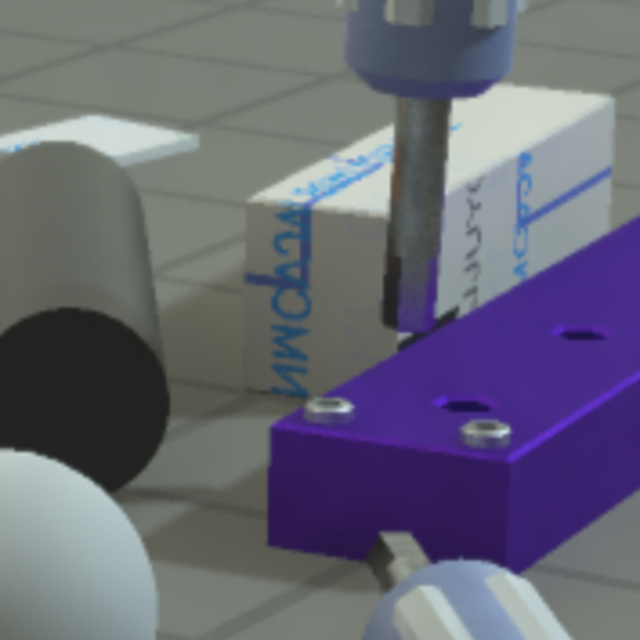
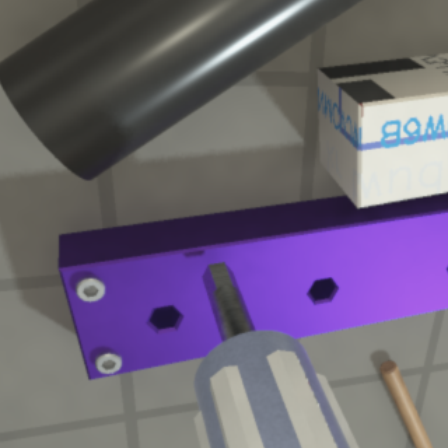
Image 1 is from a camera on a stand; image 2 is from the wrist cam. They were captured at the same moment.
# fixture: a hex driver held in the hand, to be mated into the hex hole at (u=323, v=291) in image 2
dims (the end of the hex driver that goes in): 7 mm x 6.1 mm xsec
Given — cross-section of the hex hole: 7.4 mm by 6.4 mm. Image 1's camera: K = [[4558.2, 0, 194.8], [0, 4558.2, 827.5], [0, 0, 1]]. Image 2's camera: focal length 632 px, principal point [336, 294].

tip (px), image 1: [407, 327]
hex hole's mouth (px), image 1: [582, 332]
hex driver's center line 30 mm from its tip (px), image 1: [424, 98]
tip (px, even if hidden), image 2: [217, 273]
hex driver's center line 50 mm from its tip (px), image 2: [274, 438]
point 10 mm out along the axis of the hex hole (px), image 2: [335, 313]
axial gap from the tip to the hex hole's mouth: 0.5 cm
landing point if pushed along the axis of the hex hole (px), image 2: [213, 262]
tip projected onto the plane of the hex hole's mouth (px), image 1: [406, 365]
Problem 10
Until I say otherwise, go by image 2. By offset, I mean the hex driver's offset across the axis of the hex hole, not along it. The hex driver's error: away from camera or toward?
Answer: Toward the camera.
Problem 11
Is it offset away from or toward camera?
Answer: Toward
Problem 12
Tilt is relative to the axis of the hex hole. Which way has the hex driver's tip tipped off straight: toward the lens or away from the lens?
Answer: Toward the lens, by 2.3°.
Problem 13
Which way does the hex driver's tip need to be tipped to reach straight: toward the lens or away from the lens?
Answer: Away from the lens, by 2.3°.
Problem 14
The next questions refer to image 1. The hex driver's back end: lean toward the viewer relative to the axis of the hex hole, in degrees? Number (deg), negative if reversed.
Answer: +0.6
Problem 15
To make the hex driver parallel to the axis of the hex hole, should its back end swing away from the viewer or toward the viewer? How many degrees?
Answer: away, 0.6°
